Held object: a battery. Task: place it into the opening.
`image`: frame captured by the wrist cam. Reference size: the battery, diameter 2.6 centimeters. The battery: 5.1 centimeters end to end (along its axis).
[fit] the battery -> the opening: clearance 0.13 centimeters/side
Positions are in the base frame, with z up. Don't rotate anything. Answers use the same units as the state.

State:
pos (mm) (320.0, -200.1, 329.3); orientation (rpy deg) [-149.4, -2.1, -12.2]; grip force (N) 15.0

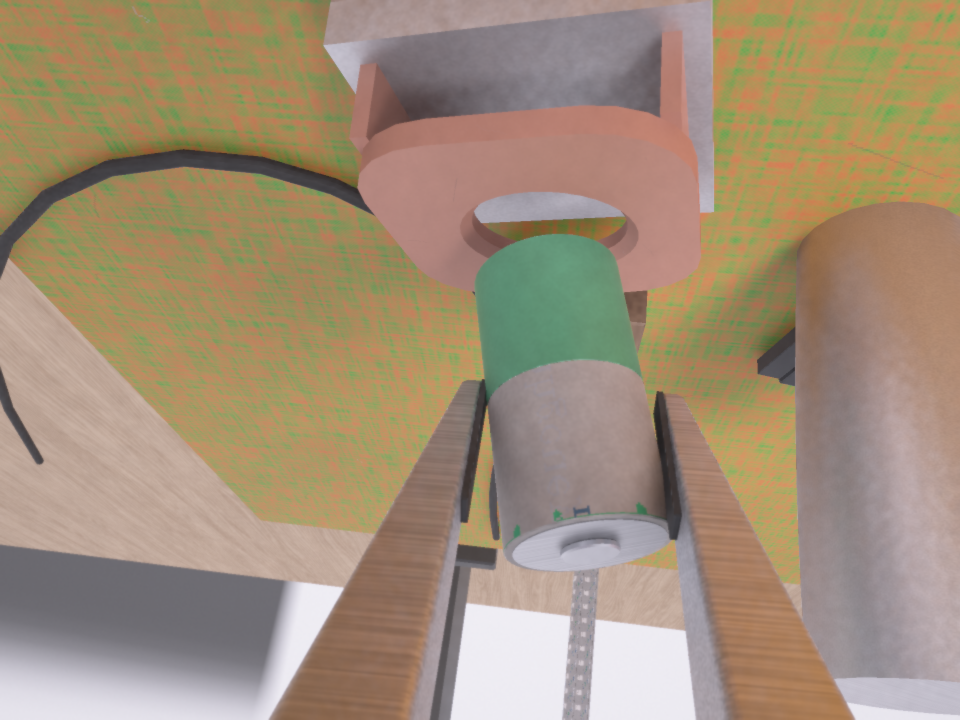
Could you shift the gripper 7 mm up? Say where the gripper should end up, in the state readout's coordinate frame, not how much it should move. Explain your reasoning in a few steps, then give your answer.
Now at (320.0, -200.1, 329.3)
Move by (0.0, 0.0, 7.0)
x: 320.0 + 0.0 = 320.0
y: -200.1 + 0.0 = -200.1
z: 329.3 + 7.0 = 336.3
Answer: (320.0, -200.1, 336.3)
